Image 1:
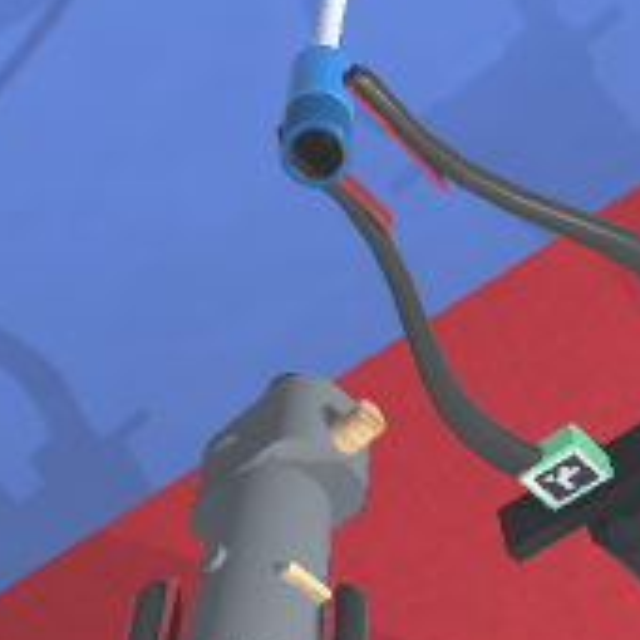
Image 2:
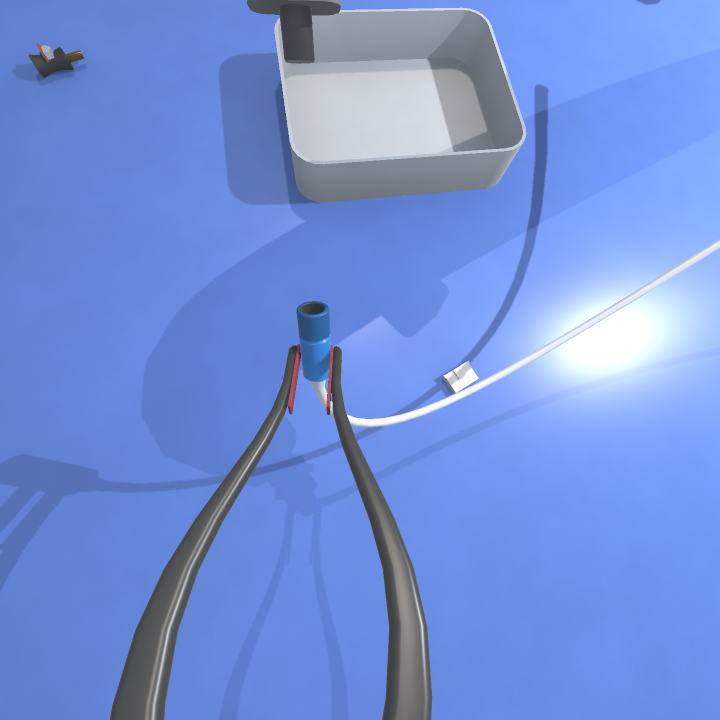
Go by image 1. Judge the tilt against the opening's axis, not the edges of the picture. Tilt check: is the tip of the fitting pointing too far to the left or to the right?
right
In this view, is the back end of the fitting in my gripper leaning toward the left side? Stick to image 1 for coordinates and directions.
Yes
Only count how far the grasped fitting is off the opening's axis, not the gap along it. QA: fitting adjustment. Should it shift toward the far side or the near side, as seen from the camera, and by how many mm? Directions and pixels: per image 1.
Far side, 1.7 mm
